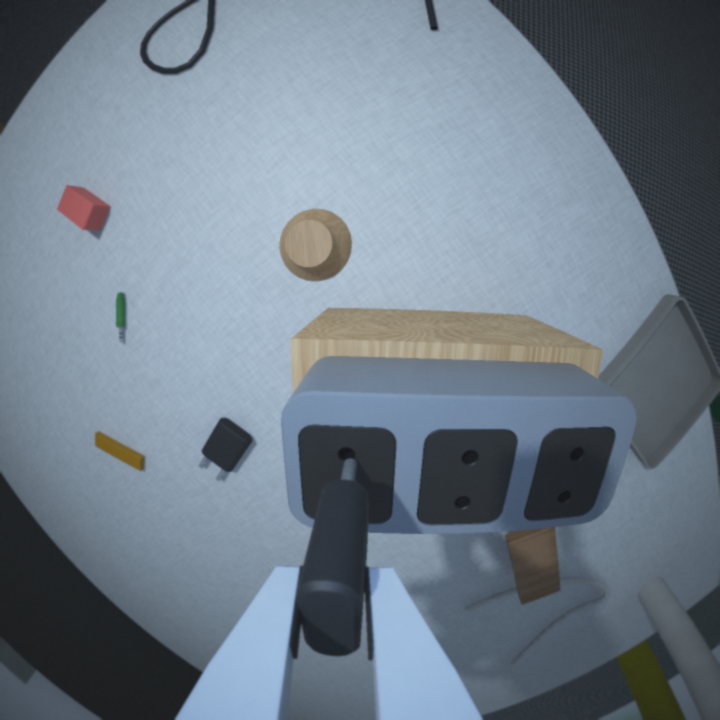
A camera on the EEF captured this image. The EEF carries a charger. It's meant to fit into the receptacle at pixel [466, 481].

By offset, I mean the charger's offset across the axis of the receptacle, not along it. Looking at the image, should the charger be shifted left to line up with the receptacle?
No
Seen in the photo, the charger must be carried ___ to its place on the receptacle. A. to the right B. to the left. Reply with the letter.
A
